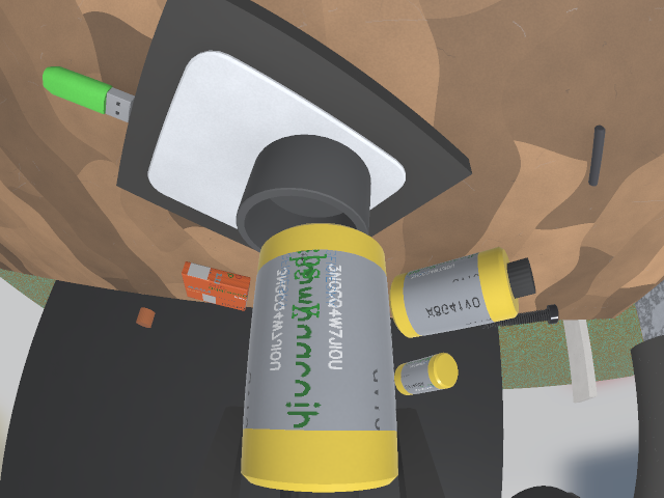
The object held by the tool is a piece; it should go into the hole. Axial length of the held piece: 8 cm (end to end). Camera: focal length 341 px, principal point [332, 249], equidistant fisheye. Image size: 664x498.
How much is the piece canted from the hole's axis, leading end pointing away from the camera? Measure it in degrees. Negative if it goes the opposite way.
1

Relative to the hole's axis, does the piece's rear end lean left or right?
right

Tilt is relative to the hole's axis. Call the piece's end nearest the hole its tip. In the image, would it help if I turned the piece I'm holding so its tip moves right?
Yes

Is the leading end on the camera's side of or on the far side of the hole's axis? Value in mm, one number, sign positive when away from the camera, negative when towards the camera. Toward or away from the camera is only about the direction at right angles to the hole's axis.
-5.7

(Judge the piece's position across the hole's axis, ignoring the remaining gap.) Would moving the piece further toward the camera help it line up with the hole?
No

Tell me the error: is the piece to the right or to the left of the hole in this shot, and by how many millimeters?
To the right, 8.3 millimeters

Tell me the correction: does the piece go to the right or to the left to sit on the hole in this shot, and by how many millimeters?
To the left, 8.3 millimeters

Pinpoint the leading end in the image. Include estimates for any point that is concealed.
[322, 256]

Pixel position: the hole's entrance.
[300, 234]

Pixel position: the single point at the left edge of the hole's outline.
[244, 225]

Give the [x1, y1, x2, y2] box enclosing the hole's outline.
[244, 196, 358, 264]

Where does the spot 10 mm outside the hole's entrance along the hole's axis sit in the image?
[296, 259]

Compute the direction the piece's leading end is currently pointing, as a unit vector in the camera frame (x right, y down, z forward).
[0.00, -0.84, 0.54]

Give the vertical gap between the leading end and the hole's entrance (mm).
10.8 mm

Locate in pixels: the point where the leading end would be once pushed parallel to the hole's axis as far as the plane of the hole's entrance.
[326, 229]
